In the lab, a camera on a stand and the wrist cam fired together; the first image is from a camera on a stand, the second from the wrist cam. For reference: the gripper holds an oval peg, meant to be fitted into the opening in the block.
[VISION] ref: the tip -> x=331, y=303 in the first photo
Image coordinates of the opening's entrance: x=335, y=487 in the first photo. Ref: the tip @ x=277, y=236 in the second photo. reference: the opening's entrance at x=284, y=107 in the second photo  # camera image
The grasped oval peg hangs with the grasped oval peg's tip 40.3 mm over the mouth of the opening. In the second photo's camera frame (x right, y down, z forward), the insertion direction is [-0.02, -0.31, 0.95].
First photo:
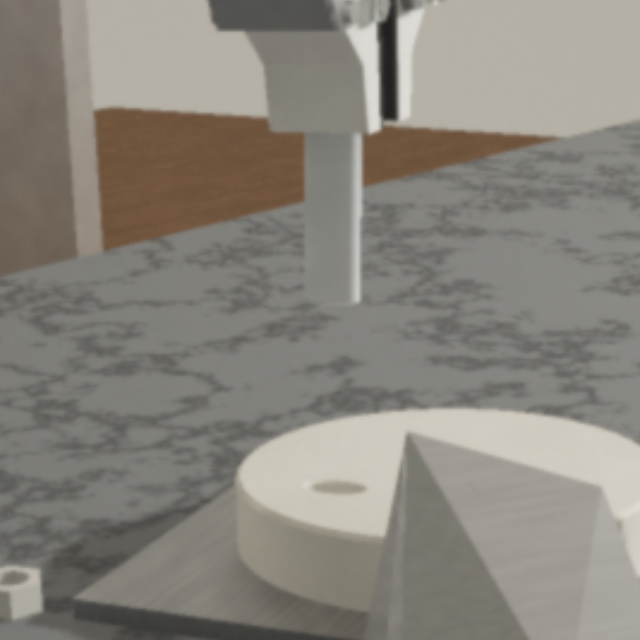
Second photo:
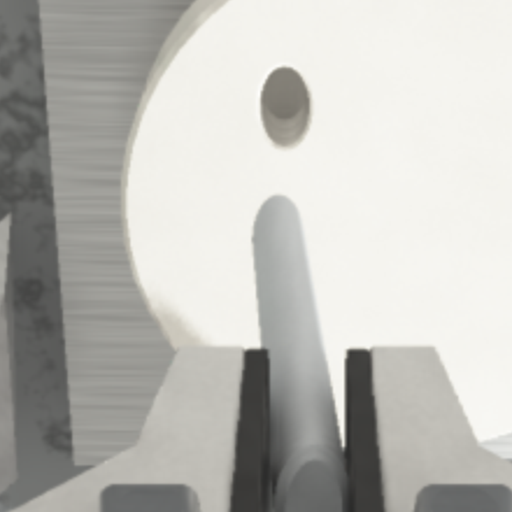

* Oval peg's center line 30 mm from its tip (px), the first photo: x=332, y=156
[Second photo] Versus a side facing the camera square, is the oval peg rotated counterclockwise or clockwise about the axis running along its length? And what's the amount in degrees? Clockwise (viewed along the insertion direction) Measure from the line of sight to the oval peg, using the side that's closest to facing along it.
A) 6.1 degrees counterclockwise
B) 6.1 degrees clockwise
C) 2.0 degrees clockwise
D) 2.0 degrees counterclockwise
B
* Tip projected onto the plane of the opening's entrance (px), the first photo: x=335, y=488
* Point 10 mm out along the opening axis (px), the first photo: x=333, y=442
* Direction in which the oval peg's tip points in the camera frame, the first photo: [0.00, 0.96, 0.27]
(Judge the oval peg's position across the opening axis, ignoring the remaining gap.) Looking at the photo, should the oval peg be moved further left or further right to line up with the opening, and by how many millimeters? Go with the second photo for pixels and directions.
Further right, 0.9 mm
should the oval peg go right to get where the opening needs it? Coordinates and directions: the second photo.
yes
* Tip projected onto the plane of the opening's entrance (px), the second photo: x=278, y=111
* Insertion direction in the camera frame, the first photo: [0.04, 0.95, 0.32]
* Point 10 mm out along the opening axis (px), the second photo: x=284, y=133
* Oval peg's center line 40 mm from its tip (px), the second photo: x=306, y=458
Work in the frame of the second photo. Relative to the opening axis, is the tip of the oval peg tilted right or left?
Left
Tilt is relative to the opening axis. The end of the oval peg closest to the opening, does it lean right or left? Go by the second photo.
It leans left.
